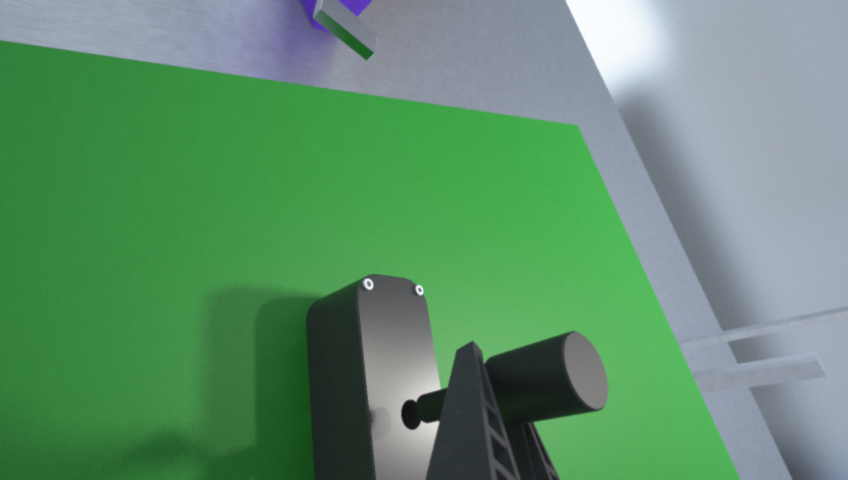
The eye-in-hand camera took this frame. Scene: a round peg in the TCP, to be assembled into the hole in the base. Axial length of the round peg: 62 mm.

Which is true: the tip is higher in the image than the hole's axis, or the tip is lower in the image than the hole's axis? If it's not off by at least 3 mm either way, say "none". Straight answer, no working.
none
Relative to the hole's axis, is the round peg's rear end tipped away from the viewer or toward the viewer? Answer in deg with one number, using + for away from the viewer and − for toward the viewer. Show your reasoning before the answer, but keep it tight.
Tip at (426, 408)
50 mm back along its center line: (547, 378)
If it were straight, that would be at (555, 386)
The difference has a component of 5.9 px toward the viewer
At about 1.82 px/mm, that's 5.9 / 1.82 = 3.2 mm
Its rear end leans asin(3.2 / 50) = 4° that way, so its tip points away from the viewer
=> -4
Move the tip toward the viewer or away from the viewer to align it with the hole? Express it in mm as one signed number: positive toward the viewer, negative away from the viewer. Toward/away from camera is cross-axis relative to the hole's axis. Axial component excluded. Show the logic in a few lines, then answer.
Tip at (426, 408), hole at (411, 414)
Gap along the axis ≈ 13.7 mm
Pushed straight in, it lands at (399, 413)
Its miss has a component of 12.0 px toward the viewer
Scale that way ≈ 2.0 px/mm
Offset = 12.0 / 2.0 = 6.0 mm
=> -6.0
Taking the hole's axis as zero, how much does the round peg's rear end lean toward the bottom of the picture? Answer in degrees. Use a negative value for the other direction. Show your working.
Tip at (426, 408)
50 mm back along its center line: (547, 378)
If it were straight, that would be at (555, 386)
The difference has a component of 8.7 px toward the top of the picture
At about 3.94 px/mm, that's 8.7 / 3.94 = 2.2 mm
Its rear end leans asin(2.2 / 50) = 3° that way, so its tip points toward the bottom of the picture
=> -3
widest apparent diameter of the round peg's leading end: 29 px
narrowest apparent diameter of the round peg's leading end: 20 px
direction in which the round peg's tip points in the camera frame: [-0.65, 0.41, 0.64]
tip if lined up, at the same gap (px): (438, 410)
